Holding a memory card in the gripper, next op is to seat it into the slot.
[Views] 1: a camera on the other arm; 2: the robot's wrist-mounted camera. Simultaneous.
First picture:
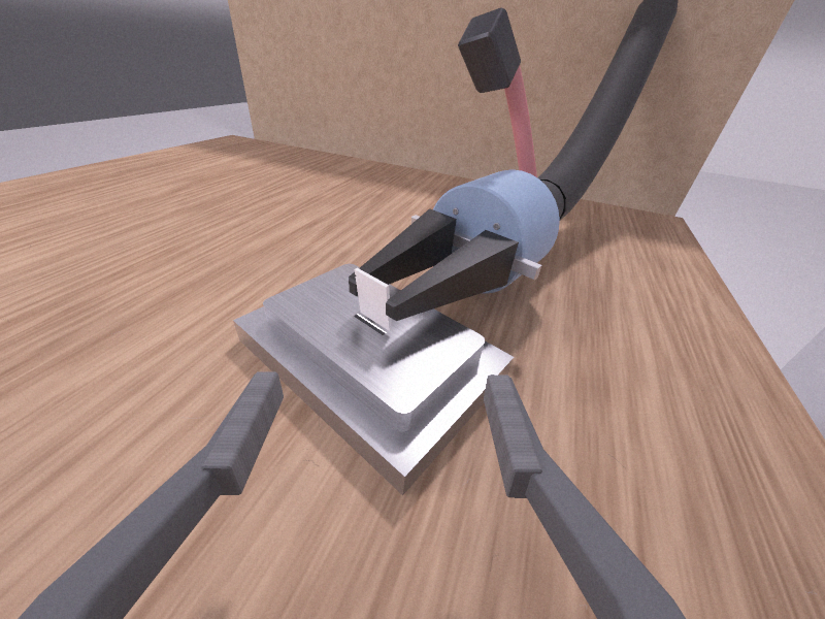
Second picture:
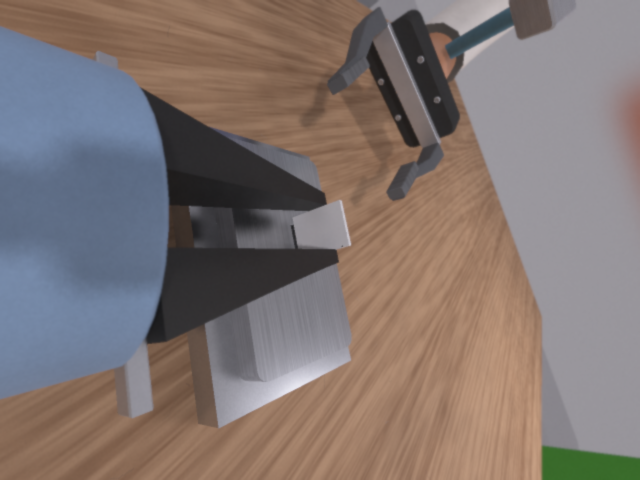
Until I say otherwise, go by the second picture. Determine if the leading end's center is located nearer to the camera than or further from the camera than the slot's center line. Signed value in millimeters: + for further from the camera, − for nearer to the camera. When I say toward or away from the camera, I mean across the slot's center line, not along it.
-1

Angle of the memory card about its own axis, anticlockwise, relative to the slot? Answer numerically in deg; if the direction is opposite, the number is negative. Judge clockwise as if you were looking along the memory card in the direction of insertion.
0

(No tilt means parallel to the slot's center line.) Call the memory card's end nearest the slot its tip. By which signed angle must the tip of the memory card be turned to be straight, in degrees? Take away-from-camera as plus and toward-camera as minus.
+6°

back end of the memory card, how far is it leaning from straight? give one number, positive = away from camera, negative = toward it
+6°

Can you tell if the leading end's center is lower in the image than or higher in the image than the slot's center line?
higher

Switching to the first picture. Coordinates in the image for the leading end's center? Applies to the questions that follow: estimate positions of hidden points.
(375, 320)

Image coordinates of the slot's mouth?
(369, 324)

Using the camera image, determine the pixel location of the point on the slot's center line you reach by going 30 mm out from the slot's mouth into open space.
(369, 281)

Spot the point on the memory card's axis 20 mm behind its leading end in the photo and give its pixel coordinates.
(372, 294)

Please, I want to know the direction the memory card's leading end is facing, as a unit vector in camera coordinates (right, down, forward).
[0.01, 0.74, 0.67]

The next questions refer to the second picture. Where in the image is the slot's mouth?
(296, 245)

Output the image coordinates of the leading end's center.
(297, 238)

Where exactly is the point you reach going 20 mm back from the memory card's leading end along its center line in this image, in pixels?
(326, 228)

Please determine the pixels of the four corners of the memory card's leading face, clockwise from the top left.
(292, 217), (294, 217), (302, 259), (299, 259)

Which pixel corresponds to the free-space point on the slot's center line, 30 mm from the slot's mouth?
(336, 231)

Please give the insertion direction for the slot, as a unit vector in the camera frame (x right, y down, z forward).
[-0.74, 0.25, 0.62]

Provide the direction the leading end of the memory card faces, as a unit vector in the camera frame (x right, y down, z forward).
[-0.81, 0.25, 0.54]

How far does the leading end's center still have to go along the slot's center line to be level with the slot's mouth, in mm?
3 mm

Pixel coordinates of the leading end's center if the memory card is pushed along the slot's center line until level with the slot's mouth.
(293, 239)

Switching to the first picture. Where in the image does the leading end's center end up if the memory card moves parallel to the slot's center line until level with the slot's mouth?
(375, 325)

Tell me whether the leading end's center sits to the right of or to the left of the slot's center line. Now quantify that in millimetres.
4 mm right

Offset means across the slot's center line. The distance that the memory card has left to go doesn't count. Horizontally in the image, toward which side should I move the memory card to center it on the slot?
The left.
